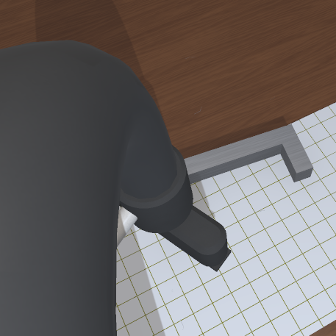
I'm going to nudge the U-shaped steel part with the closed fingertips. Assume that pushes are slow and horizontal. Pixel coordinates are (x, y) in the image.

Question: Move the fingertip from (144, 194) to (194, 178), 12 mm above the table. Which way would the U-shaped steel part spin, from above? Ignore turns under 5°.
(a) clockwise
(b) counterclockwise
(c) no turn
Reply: c
